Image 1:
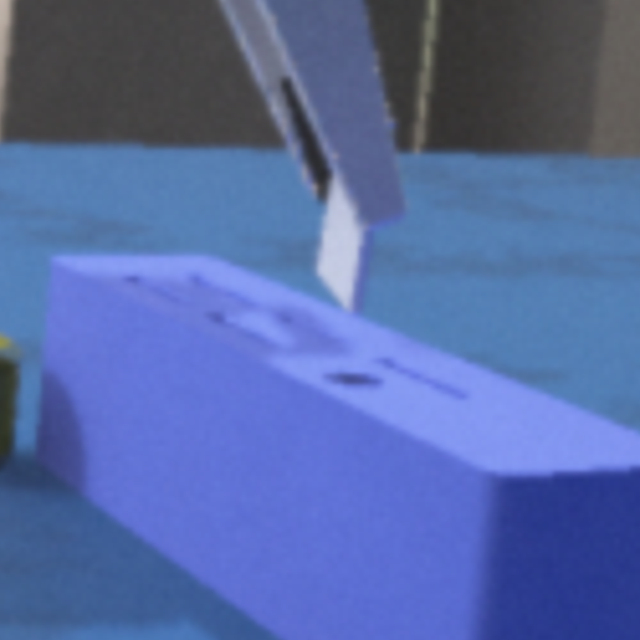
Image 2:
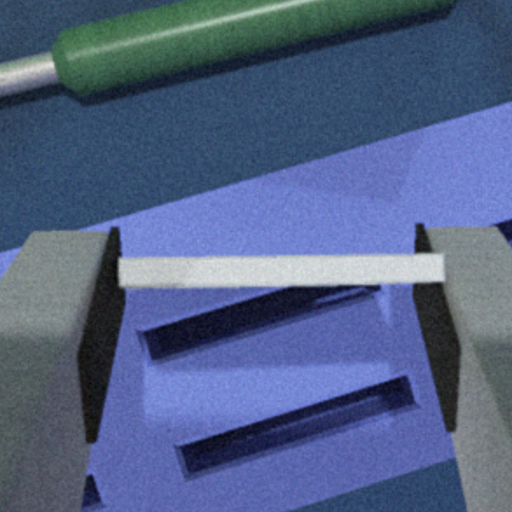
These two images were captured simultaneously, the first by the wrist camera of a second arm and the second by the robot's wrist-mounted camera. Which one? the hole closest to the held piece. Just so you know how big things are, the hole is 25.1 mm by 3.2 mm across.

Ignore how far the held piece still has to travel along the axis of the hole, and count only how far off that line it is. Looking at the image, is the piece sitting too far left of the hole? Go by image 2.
Yes
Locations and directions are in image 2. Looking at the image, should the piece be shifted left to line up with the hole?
No
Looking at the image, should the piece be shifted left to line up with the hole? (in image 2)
No
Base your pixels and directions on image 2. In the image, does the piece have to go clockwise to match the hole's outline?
No.
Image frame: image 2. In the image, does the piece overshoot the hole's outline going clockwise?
Yes.
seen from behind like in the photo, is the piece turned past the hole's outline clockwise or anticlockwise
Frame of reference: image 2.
clockwise
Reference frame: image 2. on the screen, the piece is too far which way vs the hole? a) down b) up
b
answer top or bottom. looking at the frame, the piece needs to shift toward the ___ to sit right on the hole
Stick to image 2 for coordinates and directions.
bottom
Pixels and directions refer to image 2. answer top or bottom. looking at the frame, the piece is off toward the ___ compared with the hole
top
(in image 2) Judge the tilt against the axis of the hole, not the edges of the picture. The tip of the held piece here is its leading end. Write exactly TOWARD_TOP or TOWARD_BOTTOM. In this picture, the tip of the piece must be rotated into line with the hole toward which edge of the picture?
TOWARD_TOP
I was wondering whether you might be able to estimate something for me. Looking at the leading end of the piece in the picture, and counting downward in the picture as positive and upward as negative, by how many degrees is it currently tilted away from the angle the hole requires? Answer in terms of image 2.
+2°
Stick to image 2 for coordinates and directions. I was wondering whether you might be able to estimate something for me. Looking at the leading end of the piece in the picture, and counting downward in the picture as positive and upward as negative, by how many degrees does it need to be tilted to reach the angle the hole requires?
-2°
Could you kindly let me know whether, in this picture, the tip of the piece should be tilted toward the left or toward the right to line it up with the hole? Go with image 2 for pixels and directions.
The tip should be tilted toward the right.
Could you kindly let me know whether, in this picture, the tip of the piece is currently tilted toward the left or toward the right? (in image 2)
The tip is tilted toward the left.
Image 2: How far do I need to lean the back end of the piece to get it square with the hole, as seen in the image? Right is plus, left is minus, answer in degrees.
-6°
